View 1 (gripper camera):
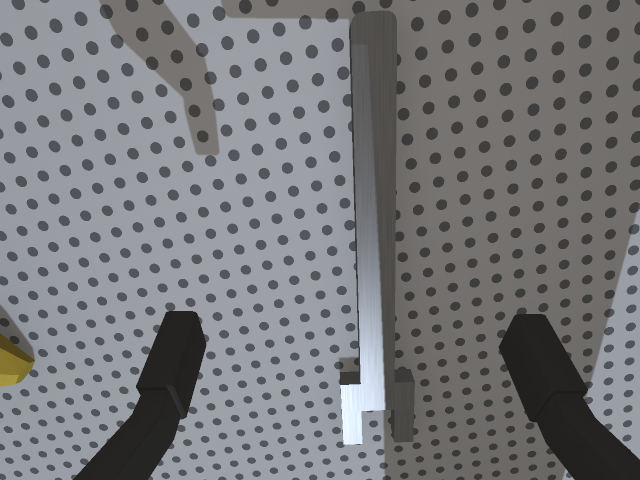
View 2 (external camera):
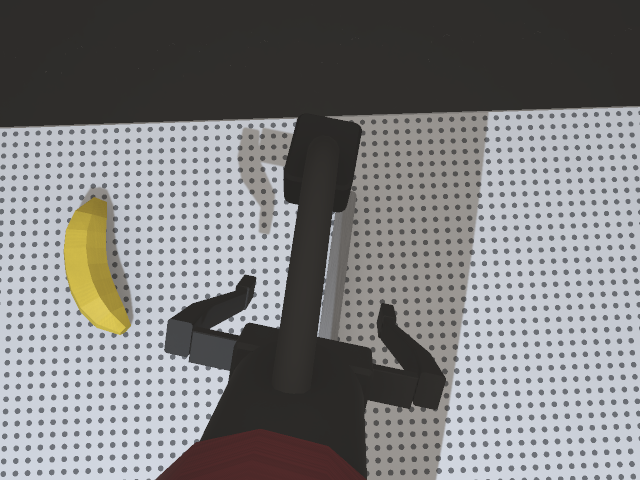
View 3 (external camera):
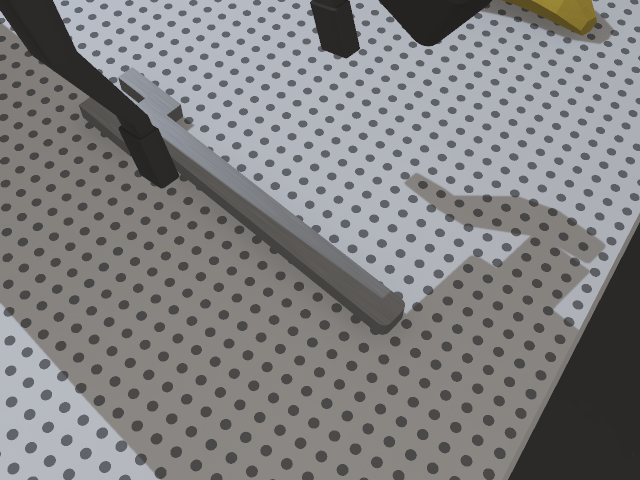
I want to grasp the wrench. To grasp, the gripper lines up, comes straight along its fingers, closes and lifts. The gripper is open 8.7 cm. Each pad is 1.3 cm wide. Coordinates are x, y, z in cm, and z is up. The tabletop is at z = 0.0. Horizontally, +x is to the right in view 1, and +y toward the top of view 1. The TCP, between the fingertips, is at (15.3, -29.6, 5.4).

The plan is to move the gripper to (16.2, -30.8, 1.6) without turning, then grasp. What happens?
The fingers miss it, and close on air.

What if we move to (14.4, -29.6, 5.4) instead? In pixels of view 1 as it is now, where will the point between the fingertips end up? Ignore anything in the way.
(321, 329)
